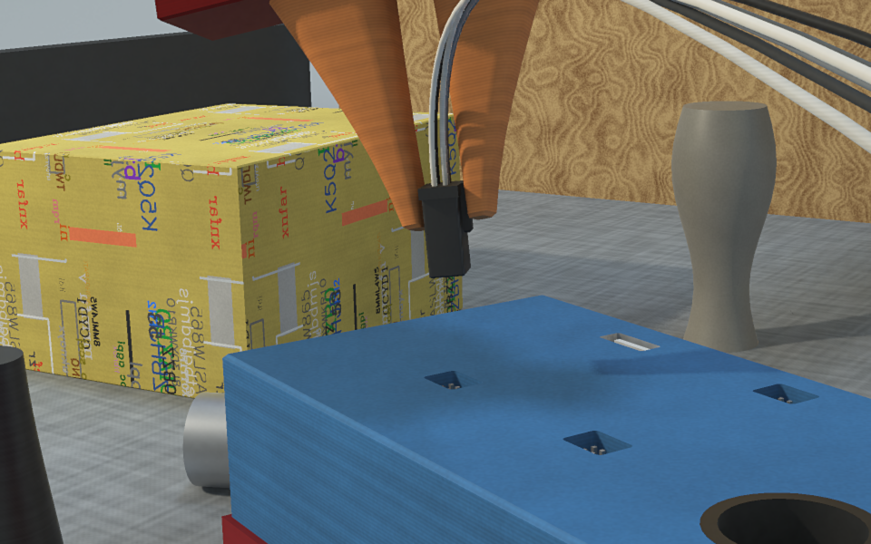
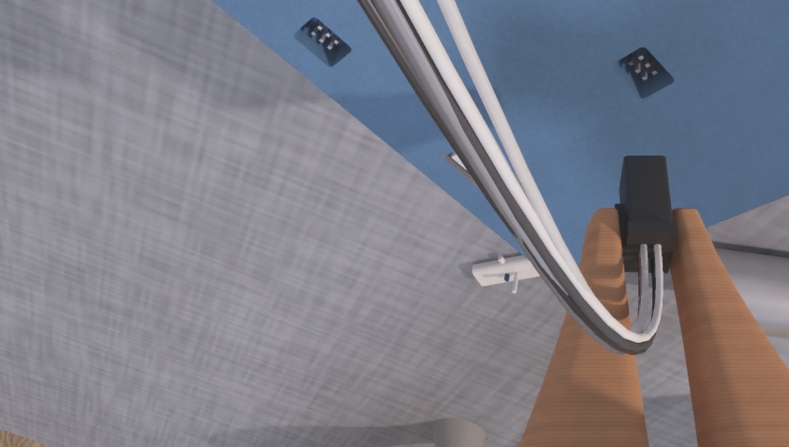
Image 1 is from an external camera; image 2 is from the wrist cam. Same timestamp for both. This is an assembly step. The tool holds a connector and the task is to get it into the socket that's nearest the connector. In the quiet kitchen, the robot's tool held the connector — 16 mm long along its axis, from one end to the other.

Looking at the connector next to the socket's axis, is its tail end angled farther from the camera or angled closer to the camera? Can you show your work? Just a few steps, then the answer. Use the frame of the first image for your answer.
If it were straight, the connector would be seen about 77° from end-on
It's seen about 82° from end-on
Its tail end leans 82 - 77 = 5° farther from the camera, so its tip points closer to the camera
Final answer: farther
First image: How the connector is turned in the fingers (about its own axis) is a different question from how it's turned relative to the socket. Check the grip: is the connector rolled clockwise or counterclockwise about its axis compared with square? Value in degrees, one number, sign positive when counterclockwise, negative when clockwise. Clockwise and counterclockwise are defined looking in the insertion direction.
8
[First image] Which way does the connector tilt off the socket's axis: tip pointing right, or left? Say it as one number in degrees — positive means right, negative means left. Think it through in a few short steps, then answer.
Tip at (450, 273)
10 mm back along its center line: (445, 218)
If it were straight, that would be at (449, 218)
The difference has a component of 4.3 px left
At about 5.64 px/mm, that's 4.3 / 5.64 = 0.8 mm
Its tail end leans asin(0.8 / 10) = 5° that way, so its tip points right
Final answer: 5
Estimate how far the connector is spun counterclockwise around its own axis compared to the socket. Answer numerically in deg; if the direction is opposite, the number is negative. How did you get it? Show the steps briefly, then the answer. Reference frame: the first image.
Across its tip, its midline runs from (432, 274) to (468, 272)
Matched to the socket, that would run from (435, 276) to (465, 270)
So it's rolled about 41° clockwise
Final answer: -41
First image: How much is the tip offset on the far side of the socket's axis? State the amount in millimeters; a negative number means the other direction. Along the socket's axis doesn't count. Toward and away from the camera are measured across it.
6.1
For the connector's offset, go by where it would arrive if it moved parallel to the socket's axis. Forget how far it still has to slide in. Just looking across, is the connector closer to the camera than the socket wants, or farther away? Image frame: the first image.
farther away
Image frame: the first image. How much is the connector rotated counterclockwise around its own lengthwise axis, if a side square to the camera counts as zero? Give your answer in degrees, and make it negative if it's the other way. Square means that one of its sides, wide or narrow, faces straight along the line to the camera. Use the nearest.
-9
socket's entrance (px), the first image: (452, 379)
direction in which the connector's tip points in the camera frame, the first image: [0.10, 0.99, 0.13]
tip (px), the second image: (641, 172)
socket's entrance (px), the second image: (642, 73)
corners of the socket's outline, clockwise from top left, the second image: (608, 66), (643, 45), (676, 81), (641, 100)
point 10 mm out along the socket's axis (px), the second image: (641, 111)
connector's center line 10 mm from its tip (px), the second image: (646, 221)
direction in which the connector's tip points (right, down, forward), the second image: [0.12, -0.80, 0.59]
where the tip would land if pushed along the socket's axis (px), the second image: (643, 101)
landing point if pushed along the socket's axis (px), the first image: (452, 369)
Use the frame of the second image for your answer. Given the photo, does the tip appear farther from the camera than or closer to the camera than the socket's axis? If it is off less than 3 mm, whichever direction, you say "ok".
farther
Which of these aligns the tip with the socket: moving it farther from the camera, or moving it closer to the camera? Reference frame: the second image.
closer
